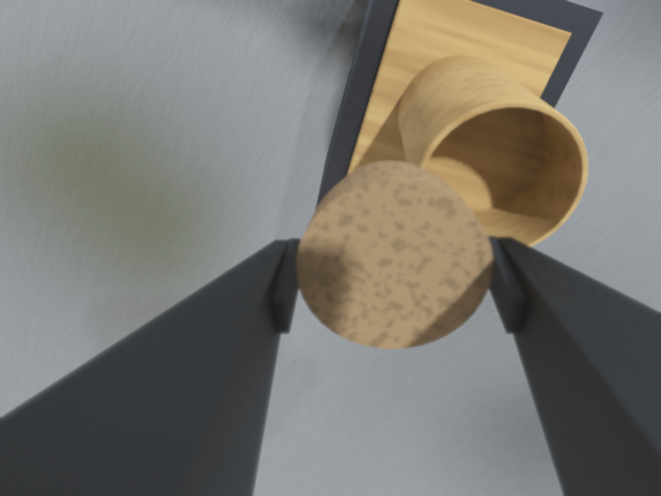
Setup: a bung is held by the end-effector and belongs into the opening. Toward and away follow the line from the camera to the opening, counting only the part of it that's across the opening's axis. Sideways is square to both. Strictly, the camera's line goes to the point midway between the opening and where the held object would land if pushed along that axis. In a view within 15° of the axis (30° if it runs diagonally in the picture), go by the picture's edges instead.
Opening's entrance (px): [500, 186]
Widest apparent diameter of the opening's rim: 167 px
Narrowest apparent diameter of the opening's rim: 138 px
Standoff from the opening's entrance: 2 mm
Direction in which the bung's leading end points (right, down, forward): [0.06, -0.48, 0.88]
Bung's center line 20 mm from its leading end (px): [392, 267]
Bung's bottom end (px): [388, 221]
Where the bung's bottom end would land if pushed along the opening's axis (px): [387, 216]

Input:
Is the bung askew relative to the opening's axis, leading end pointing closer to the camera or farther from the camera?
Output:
Farther
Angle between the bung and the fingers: 3°
